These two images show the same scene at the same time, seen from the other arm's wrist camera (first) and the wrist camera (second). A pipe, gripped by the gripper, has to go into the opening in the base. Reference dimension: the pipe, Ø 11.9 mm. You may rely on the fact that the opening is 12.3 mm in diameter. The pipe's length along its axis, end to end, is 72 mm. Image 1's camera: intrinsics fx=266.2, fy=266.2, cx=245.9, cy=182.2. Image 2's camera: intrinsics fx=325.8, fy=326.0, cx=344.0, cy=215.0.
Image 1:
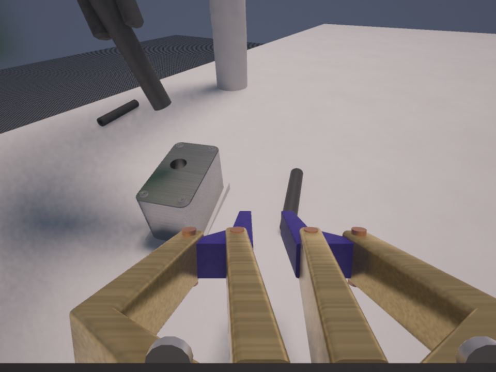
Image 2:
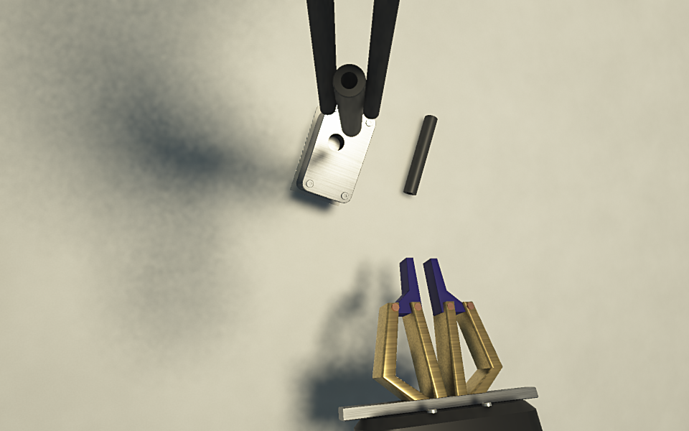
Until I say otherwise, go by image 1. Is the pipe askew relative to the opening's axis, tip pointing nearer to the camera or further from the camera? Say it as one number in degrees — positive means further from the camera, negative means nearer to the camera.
-7.2
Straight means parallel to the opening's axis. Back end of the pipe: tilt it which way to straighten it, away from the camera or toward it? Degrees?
Toward the camera, 7.2°
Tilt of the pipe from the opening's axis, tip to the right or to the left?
right
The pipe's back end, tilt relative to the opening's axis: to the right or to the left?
left
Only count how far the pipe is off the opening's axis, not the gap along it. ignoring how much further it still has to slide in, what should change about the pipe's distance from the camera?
make it closer
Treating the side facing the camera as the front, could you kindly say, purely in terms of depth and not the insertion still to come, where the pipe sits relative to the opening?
Behind it
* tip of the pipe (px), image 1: (162, 105)
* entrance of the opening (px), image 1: (178, 163)
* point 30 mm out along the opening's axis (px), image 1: (168, 127)
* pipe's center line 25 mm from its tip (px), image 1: (140, 65)
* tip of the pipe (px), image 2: (351, 126)
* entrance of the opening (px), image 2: (336, 142)
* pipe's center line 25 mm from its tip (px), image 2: (350, 115)
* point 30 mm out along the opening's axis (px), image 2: (346, 136)
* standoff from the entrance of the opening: 43.7 mm
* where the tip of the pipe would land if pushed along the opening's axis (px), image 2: (335, 137)
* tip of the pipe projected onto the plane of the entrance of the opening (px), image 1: (177, 160)
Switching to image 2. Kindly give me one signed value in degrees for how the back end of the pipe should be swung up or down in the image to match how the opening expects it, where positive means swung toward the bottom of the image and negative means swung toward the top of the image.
+3.2°
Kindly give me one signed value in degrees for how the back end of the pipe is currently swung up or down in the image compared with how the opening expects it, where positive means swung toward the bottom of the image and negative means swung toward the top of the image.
-3.2°
